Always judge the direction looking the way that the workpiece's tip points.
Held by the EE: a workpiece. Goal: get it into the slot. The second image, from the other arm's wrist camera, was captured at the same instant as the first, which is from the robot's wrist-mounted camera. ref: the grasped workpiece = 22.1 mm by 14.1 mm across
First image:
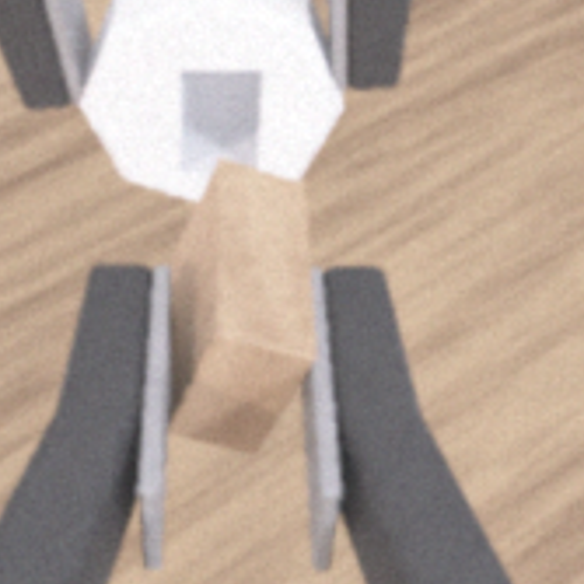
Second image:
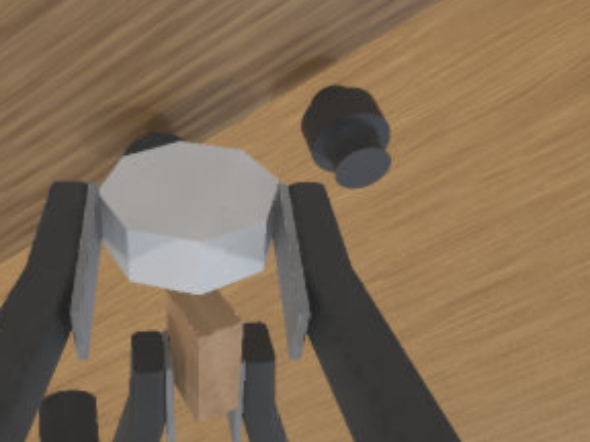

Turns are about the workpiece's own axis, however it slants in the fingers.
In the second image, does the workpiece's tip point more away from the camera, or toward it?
Toward
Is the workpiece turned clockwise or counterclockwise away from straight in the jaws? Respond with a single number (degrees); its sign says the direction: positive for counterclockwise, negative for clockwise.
-20
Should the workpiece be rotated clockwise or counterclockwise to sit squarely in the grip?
Counterclockwise
